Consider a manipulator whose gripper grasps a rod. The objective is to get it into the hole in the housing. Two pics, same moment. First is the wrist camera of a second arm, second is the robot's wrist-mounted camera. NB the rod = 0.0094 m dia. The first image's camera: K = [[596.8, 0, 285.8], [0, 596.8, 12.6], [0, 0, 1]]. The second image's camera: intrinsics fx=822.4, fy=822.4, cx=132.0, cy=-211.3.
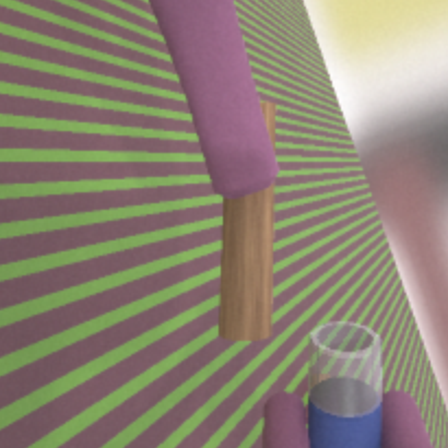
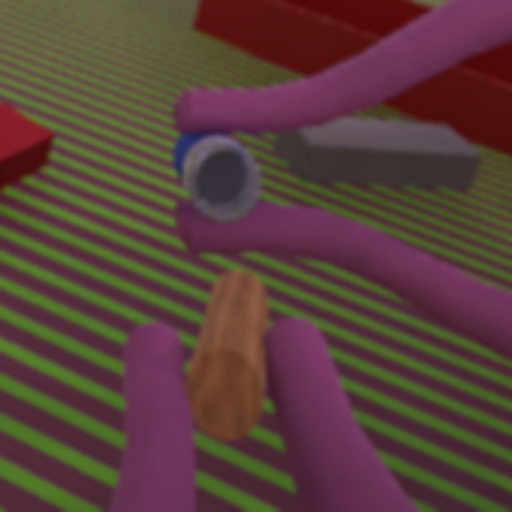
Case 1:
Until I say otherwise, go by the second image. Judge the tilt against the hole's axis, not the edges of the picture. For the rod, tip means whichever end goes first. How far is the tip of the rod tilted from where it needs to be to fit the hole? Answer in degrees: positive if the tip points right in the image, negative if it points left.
+11°
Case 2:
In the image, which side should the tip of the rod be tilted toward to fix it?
Left
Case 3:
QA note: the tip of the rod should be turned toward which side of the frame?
Left
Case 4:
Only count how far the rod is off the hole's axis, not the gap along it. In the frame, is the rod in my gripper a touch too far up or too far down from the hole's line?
down
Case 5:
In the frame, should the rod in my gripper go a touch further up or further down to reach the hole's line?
up
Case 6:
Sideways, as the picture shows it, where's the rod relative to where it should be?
Too far right
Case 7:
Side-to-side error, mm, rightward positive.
1.7 mm
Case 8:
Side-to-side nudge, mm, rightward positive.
-1.7 mm
